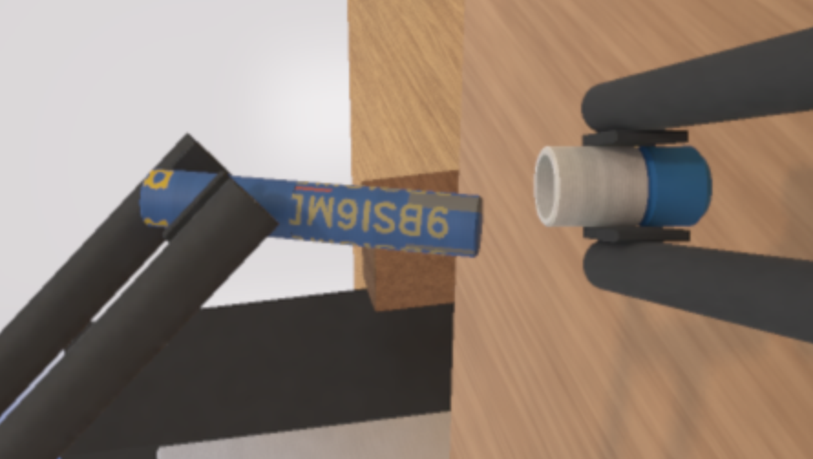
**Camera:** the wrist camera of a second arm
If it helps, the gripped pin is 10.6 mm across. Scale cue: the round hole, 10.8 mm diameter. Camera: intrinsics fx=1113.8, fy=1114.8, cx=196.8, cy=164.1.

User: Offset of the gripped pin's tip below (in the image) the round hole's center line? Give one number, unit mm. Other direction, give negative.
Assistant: 6.7
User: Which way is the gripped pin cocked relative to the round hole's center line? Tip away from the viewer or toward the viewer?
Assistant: toward
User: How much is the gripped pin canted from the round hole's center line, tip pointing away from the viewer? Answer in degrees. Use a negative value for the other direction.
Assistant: -18
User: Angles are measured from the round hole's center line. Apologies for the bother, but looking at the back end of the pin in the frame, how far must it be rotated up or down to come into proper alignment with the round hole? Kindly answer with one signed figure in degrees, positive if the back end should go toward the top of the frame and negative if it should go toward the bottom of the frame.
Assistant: -5°
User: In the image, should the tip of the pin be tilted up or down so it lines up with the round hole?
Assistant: up
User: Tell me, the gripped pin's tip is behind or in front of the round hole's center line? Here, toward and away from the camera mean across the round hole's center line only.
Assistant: behind
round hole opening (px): x=545, y=186
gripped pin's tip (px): x=480, y=226
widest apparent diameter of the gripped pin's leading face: 57 px
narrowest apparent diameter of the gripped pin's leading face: 4 px
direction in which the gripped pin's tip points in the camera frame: [0.94, 0.07, -0.32]
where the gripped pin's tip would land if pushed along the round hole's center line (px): x=542, y=226
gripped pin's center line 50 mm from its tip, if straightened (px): x=183, y=227
